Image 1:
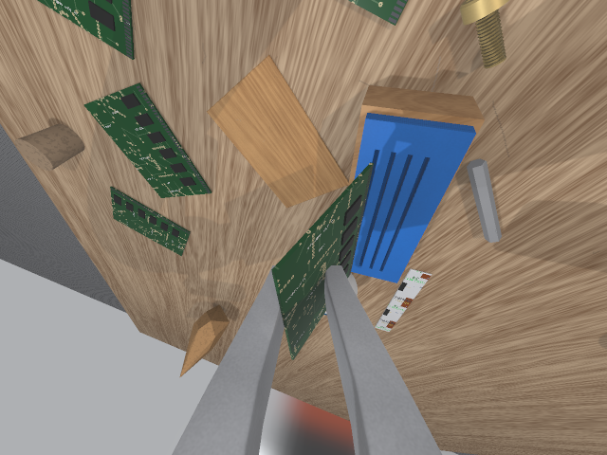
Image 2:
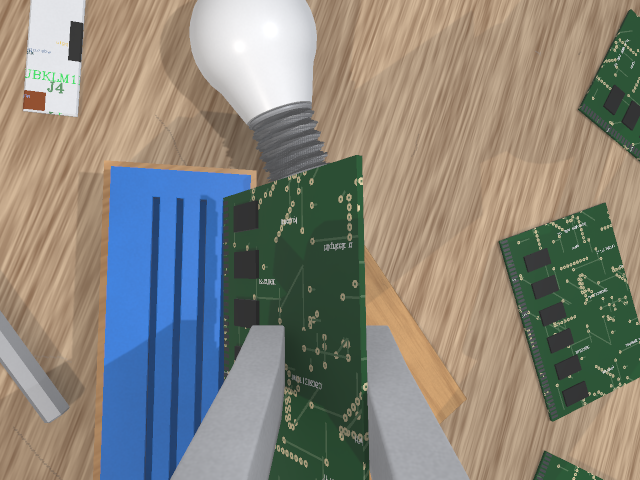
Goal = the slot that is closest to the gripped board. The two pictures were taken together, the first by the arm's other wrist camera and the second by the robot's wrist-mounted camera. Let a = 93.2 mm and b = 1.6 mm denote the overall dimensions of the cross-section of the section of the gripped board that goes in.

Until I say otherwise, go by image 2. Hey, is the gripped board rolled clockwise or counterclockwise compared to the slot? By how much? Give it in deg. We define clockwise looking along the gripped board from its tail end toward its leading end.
Counterclockwise, 1.1°
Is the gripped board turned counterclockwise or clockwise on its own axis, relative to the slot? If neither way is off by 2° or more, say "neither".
neither
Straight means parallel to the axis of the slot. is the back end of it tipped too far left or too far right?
right
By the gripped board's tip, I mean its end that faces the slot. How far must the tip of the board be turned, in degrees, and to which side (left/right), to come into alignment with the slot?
18.8 degrees, right
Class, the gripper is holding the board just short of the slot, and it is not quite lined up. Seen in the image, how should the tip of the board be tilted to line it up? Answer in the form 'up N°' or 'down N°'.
up 1.8°
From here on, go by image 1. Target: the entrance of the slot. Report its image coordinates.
(360, 219)
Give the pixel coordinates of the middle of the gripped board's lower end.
(358, 231)
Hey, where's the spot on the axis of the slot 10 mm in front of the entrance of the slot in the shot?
(358, 231)
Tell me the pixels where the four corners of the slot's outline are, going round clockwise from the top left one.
(374, 153), (378, 153), (351, 263), (348, 262)
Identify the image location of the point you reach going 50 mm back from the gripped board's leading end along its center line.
(309, 297)
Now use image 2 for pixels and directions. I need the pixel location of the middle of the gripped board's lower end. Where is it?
(225, 343)
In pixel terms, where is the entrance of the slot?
(223, 338)
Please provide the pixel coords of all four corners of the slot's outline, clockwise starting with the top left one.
(222, 205), (229, 205), (223, 474), (216, 475)
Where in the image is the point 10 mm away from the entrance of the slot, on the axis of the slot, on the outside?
(225, 343)
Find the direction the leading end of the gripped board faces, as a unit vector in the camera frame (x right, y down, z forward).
[-0.57, 0.06, 0.82]
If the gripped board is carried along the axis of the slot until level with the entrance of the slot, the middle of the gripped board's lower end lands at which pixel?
(223, 338)
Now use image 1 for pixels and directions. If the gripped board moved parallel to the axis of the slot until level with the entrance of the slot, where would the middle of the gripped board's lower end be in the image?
(360, 219)
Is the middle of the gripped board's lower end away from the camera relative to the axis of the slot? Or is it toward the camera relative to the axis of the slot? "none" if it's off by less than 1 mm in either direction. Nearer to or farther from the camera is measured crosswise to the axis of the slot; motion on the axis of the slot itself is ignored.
none
